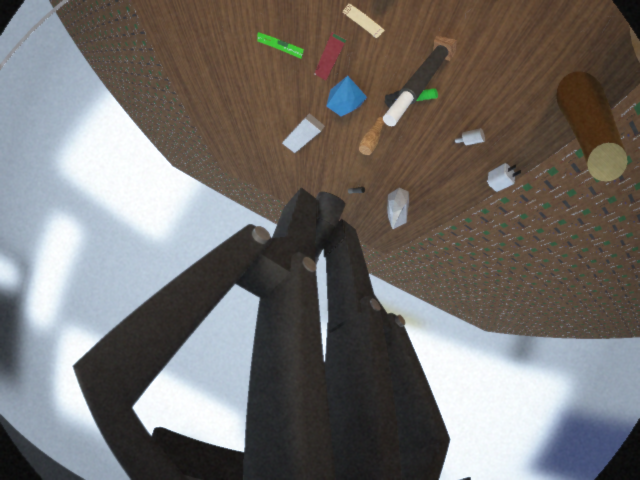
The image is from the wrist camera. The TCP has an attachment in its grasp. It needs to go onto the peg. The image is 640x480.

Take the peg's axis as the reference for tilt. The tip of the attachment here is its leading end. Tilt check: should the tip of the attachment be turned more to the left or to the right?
right
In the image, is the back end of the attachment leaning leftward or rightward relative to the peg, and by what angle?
Rightward, 11.2°
